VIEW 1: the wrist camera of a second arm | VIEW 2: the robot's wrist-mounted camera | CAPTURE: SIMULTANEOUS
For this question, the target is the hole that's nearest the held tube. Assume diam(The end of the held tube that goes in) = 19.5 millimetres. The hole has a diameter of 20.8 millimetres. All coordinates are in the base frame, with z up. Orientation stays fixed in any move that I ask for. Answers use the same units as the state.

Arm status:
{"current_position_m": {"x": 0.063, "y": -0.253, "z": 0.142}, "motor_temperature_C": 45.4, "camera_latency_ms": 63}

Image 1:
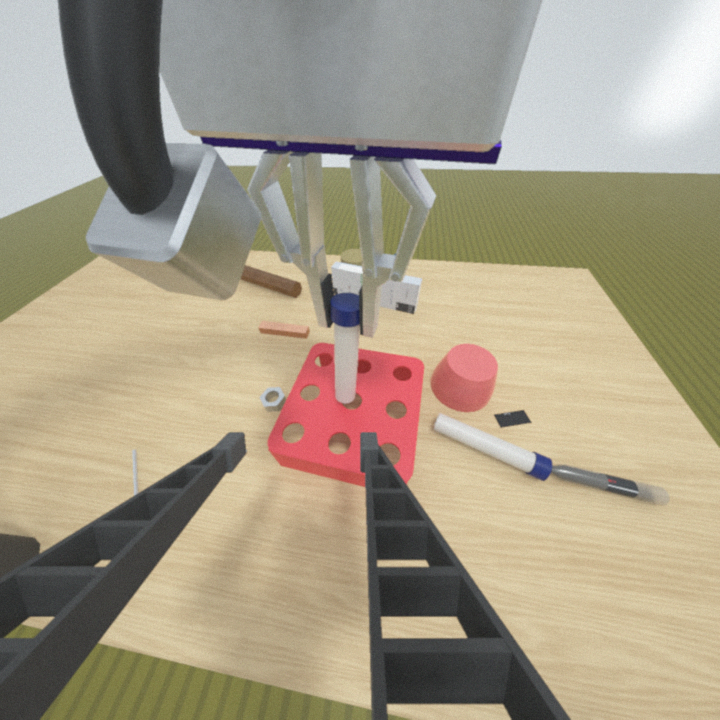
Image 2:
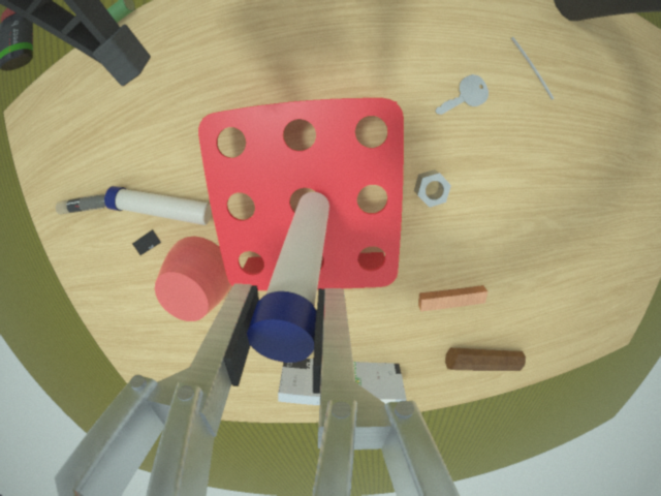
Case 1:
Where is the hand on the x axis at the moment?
0.063 m
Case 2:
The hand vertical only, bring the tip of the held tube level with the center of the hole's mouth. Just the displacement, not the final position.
{"x": 0.000, "y": 0.000, "z": -0.007}
